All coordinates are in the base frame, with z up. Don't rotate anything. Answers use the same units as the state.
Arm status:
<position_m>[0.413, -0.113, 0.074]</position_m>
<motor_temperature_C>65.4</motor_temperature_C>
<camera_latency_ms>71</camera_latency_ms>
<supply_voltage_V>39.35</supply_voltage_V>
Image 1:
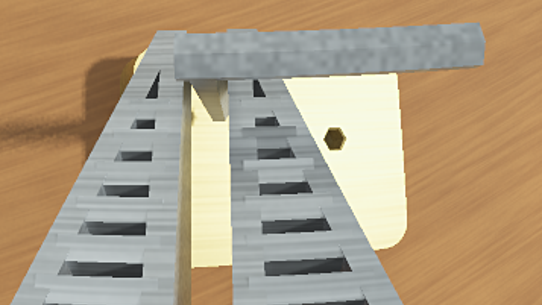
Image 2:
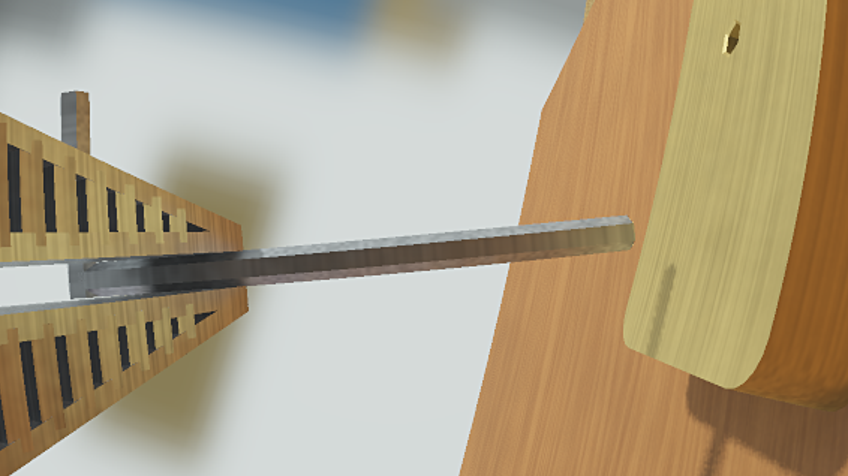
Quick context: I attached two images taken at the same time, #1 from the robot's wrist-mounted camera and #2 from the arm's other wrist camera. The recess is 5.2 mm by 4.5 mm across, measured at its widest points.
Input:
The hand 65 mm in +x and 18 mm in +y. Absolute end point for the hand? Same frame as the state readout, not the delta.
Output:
[0.478, -0.095, 0.074]
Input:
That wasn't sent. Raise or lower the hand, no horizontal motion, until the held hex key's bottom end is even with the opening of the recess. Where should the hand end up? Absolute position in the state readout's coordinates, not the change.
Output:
[0.413, -0.113, 0.067]
